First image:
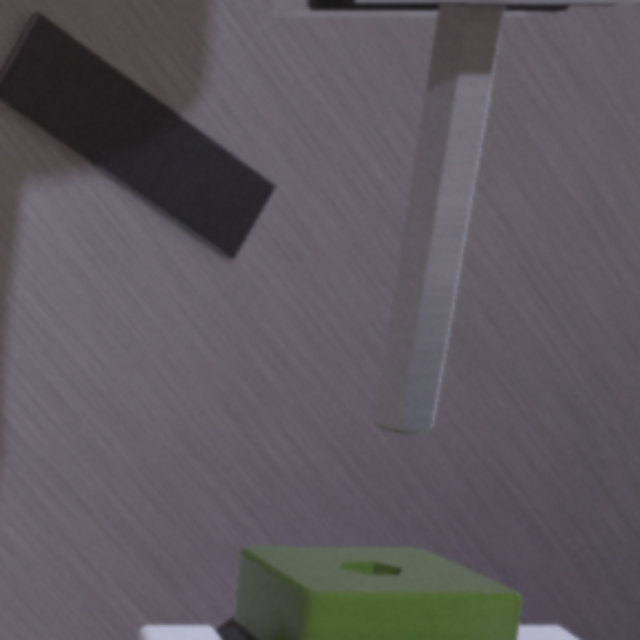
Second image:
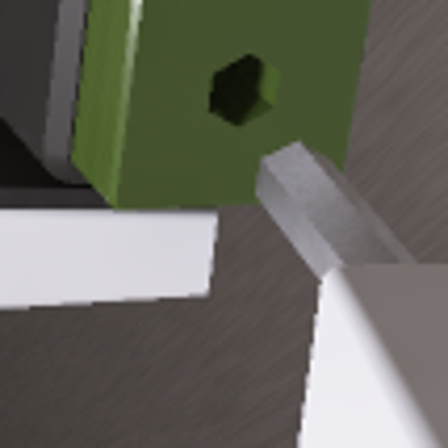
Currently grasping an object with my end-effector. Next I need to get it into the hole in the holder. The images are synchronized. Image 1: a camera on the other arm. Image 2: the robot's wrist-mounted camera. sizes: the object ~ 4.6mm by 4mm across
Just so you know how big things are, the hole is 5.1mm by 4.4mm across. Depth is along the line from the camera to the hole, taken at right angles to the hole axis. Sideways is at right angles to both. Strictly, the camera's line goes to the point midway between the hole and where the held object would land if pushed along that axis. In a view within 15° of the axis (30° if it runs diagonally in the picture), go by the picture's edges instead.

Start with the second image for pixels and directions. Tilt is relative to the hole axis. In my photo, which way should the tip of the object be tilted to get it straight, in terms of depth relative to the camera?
Toward the camera
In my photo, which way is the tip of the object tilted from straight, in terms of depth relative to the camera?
Away from the camera
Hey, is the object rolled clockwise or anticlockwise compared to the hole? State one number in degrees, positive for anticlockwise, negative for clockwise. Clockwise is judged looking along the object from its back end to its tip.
-1
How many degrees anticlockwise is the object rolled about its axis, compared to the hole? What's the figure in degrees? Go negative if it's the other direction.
-1
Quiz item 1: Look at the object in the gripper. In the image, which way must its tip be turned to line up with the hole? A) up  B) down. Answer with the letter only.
B
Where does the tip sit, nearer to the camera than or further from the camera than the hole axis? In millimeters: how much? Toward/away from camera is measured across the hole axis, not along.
2.0 mm nearer
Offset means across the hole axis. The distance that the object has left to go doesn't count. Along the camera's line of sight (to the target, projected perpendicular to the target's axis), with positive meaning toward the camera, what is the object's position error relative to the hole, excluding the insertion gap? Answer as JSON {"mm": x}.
{"mm": 2.0}
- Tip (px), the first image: (402, 427)
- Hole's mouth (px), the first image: (370, 568)
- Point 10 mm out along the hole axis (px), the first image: (382, 447)
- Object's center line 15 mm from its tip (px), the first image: (435, 231)
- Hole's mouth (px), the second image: (243, 90)
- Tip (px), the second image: (290, 175)
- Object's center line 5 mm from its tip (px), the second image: (321, 213)
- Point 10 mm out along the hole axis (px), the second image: (319, 156)
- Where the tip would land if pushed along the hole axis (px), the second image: (202, 94)
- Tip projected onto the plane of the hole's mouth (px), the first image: (388, 576)
